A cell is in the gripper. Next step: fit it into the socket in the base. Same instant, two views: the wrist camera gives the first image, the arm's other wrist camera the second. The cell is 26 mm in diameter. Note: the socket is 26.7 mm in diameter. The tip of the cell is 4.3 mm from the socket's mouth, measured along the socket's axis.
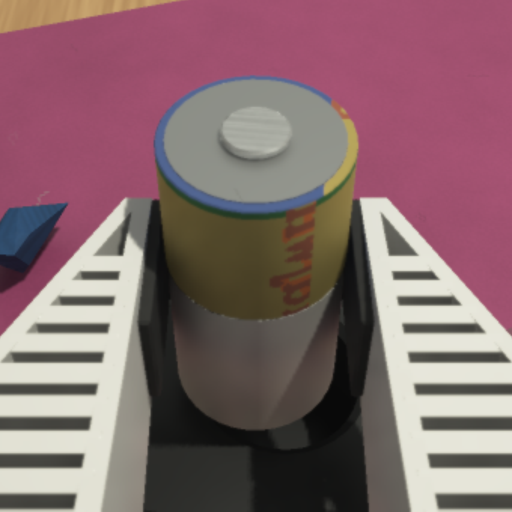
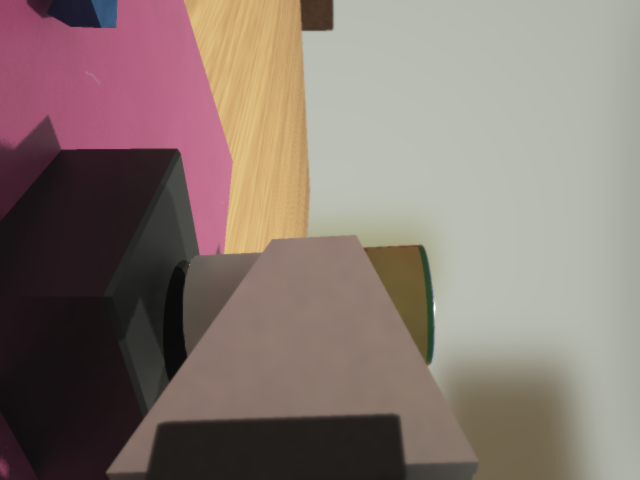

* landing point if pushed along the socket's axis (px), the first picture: (255, 373)
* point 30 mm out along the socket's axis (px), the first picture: (294, 261)
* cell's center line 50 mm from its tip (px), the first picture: (255, 136)

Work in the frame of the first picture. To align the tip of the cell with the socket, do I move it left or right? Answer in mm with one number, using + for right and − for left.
4.6

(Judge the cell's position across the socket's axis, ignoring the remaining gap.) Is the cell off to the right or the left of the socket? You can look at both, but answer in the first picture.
It's off to the left.
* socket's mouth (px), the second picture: (183, 325)

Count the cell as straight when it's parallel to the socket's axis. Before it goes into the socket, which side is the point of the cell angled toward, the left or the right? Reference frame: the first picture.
It's angled toward the right.
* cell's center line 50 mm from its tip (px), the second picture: (425, 304)

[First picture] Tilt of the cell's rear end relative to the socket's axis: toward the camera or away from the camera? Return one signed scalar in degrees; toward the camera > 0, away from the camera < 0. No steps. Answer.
-1
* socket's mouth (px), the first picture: (282, 371)

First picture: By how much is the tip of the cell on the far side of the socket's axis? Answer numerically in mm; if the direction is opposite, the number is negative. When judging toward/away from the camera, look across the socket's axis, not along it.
-1.0

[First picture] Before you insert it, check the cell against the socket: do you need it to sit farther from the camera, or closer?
Farther
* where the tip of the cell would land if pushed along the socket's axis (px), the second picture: (178, 314)
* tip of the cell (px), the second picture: (198, 314)
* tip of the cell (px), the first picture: (255, 359)

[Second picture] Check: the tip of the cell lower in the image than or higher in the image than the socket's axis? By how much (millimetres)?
higher, 2.5 mm

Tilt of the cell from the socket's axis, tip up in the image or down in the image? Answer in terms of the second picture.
down

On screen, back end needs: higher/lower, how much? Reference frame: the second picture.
Lower, 2°
